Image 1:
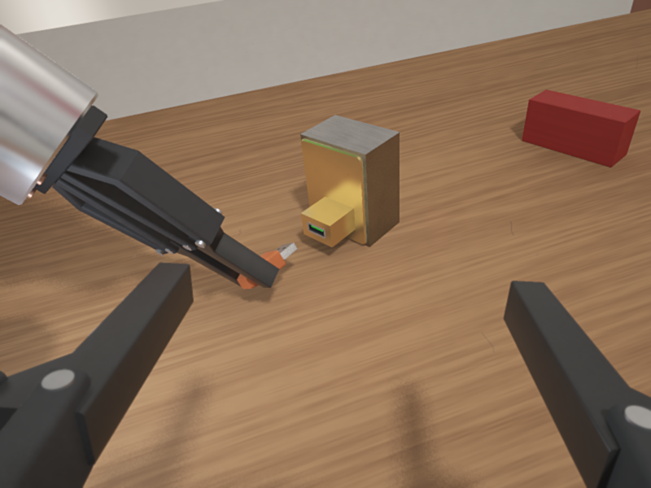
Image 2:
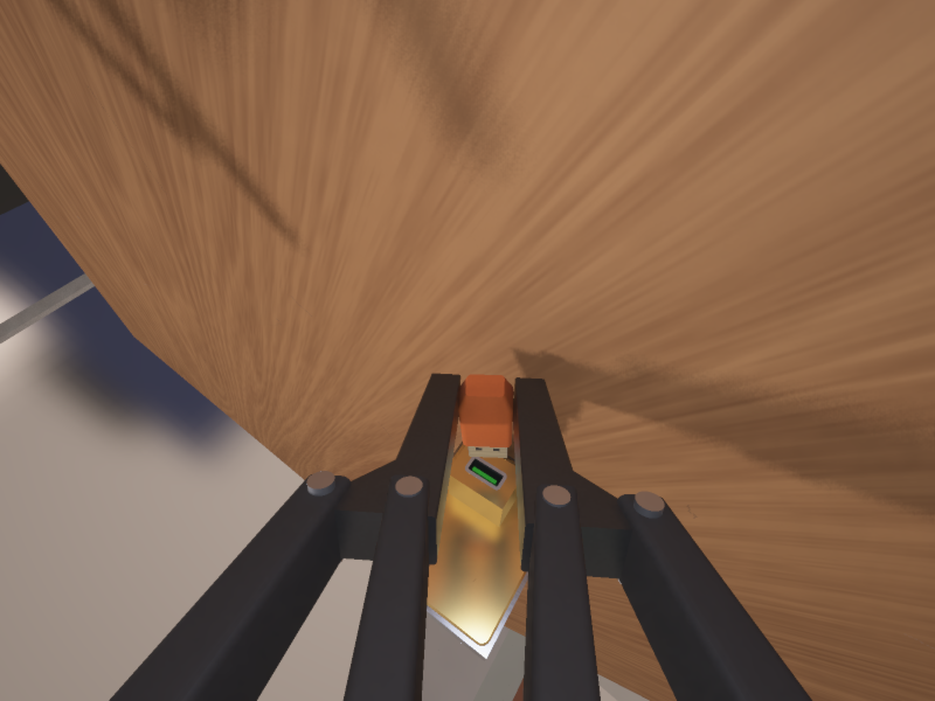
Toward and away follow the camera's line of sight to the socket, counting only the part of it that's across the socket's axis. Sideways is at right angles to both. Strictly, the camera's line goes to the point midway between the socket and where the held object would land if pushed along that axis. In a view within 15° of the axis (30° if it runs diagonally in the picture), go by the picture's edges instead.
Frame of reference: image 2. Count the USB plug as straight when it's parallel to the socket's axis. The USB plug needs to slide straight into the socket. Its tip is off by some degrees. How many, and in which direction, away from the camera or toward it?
2 degrees, toward the camera.
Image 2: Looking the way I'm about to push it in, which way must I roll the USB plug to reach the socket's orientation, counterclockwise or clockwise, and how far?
Clockwise, 30°.
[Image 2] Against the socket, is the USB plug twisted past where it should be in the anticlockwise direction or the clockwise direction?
anticlockwise
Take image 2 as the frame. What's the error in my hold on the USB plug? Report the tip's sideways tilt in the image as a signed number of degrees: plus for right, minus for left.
3°
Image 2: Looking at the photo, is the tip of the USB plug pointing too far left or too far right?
It's pointing too far right.
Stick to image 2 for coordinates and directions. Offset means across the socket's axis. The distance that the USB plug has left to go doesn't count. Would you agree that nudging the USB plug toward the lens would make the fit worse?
Yes
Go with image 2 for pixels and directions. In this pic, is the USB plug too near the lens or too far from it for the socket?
Too near
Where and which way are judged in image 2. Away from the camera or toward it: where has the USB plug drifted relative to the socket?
Toward it
